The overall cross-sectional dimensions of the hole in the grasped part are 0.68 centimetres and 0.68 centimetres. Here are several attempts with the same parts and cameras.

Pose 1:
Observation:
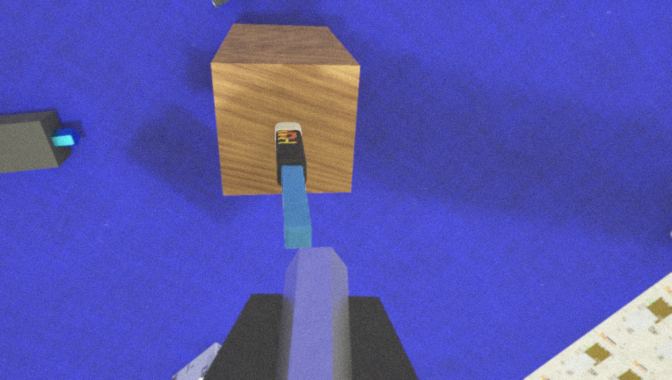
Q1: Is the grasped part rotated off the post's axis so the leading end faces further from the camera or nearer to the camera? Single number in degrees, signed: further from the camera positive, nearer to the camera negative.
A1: -2

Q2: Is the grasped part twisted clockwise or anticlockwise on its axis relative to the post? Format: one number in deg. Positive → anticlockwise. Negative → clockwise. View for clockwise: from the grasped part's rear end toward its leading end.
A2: 4

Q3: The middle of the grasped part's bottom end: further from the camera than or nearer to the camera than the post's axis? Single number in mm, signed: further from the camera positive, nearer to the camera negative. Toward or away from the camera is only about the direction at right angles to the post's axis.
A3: 1.0

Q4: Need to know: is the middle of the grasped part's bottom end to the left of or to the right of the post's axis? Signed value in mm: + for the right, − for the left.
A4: 3.3

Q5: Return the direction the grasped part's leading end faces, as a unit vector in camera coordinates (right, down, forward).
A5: [-0.02, -0.51, 0.86]

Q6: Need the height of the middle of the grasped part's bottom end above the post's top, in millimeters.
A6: 9.8

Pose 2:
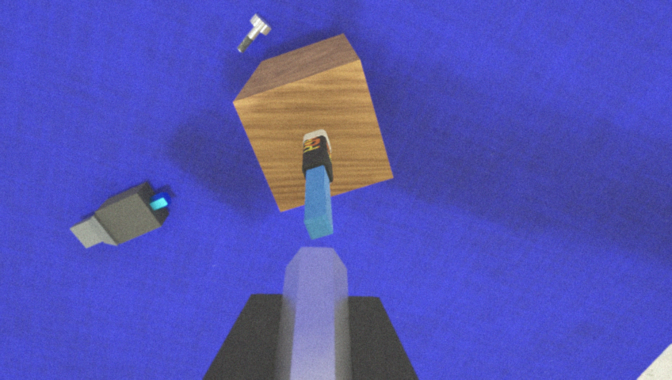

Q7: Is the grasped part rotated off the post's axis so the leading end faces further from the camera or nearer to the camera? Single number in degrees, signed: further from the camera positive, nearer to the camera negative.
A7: -5

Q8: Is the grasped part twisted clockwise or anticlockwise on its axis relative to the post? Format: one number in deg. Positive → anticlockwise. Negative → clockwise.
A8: -20

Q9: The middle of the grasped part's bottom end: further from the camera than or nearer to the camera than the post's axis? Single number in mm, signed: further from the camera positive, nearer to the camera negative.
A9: -2.3

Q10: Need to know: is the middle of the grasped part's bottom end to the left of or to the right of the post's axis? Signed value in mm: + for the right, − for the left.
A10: -0.7

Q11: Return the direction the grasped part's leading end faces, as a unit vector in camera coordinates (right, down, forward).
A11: [-0.02, -0.51, 0.86]

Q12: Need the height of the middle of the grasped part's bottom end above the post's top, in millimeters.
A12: 20.0

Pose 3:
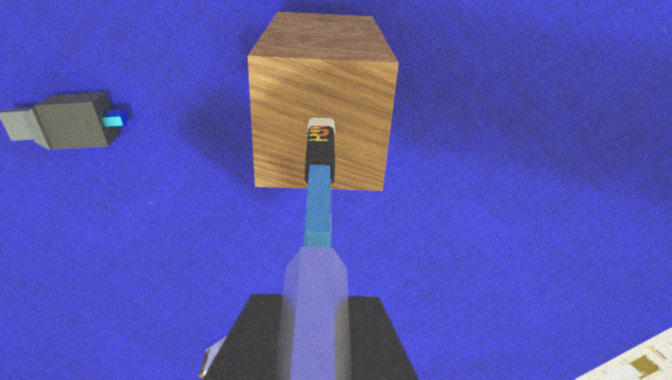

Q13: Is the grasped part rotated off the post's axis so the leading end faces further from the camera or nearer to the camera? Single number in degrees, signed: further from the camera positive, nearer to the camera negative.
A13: 0

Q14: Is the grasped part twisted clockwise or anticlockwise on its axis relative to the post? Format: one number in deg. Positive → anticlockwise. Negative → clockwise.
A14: 0

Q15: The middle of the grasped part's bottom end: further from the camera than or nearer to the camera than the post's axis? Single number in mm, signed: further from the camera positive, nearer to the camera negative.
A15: 0.0

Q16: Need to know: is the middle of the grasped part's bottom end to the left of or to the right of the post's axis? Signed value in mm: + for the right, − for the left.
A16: 0.0

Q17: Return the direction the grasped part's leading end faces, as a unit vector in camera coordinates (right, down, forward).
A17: [-0.02, -0.51, 0.86]

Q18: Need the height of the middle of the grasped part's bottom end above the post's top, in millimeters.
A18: 7.9

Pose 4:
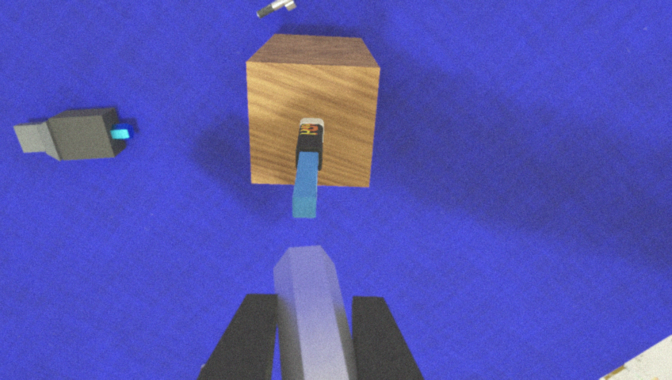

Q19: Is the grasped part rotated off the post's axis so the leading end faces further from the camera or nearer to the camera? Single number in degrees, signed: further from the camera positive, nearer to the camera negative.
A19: -9

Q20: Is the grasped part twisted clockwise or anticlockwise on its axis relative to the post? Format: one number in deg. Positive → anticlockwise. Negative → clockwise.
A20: 0

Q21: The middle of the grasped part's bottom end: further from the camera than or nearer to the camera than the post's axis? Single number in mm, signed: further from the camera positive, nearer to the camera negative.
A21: 0.5

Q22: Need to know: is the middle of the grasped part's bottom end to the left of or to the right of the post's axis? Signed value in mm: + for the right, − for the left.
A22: 1.2

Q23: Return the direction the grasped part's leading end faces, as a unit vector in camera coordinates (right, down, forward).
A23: [-0.17, -0.58, 0.80]

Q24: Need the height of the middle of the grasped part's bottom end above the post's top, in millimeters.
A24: 24.2

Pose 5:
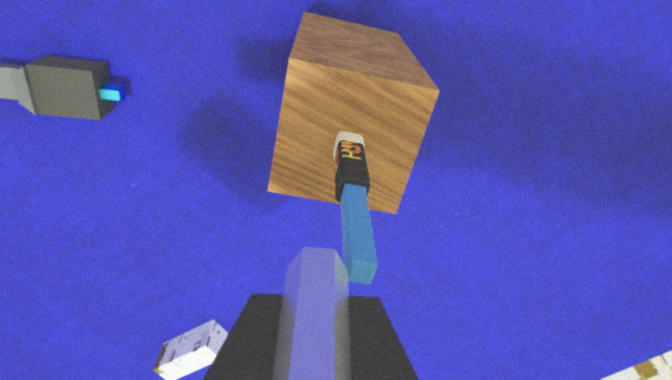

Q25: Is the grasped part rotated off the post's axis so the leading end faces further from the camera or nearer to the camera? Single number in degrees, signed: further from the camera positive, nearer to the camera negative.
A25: 2

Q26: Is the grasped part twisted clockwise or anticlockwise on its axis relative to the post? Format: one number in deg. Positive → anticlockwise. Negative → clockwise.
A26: 8

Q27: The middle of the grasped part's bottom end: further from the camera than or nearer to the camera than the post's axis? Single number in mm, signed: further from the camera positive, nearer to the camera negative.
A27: -2.6

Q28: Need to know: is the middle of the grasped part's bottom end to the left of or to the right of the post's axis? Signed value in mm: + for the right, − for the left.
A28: -9.6

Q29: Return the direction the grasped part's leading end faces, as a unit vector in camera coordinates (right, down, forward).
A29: [0.00, -0.48, 0.88]

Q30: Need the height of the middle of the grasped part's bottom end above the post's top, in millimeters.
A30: 0.4

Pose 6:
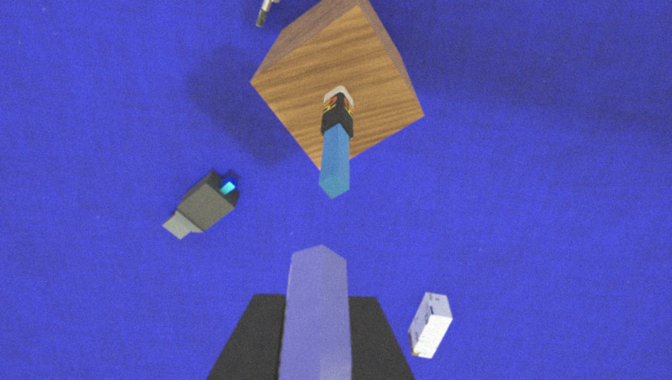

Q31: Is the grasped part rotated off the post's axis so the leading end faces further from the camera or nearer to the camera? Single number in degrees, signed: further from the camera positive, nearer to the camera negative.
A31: 1

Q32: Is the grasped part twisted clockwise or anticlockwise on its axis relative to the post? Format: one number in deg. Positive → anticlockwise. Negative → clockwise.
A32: -15

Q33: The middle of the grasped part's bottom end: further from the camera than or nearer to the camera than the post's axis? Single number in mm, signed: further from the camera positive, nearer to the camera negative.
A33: 2.9

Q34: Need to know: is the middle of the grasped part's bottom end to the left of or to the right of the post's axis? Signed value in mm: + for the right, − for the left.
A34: -2.7

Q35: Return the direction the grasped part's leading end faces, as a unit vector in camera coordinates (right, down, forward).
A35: [-0.02, -0.51, 0.86]

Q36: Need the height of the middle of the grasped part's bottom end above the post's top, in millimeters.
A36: 28.9

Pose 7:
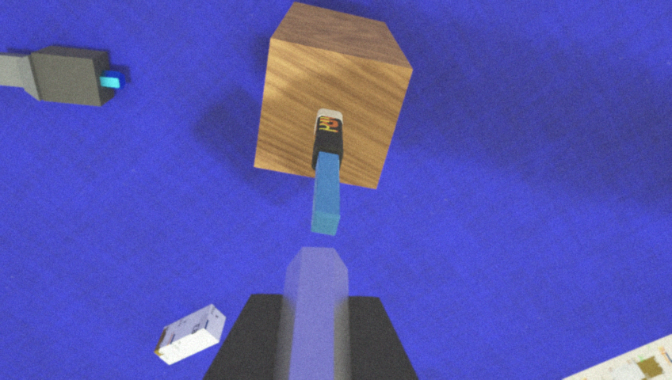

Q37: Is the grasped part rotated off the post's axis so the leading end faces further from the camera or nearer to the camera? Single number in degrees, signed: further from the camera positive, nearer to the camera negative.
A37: 0

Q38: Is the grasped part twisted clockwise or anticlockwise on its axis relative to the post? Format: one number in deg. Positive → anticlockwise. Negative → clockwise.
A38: 9

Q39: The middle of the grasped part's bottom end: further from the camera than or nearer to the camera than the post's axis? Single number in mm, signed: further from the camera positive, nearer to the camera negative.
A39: 1.2

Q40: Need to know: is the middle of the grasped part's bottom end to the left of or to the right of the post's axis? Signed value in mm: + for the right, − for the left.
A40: -1.4

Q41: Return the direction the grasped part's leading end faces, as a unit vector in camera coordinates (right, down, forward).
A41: [0.00, -0.51, 0.86]

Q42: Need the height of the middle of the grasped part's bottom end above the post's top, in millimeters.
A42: 14.1

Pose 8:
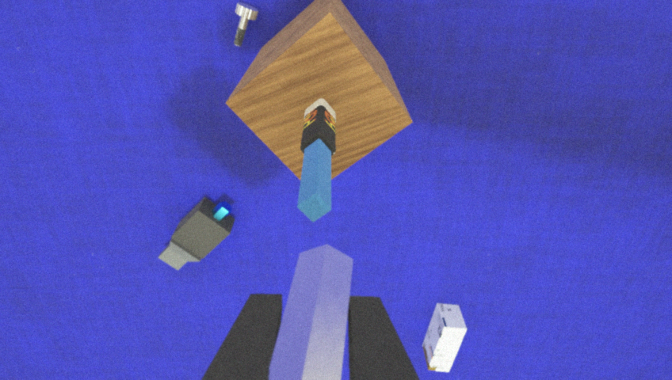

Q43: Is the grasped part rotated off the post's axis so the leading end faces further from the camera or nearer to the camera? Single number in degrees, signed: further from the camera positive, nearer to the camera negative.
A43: -3

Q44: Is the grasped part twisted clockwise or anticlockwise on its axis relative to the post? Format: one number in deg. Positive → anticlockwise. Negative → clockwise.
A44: -12

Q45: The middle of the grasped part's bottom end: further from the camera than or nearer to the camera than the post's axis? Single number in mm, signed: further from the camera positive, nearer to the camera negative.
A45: 3.5

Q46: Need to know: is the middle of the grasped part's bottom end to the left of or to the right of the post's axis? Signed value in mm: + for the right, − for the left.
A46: 3.3

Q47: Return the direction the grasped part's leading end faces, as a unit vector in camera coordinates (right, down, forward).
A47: [0.10, -0.54, 0.83]

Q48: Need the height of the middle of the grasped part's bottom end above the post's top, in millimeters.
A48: 17.2
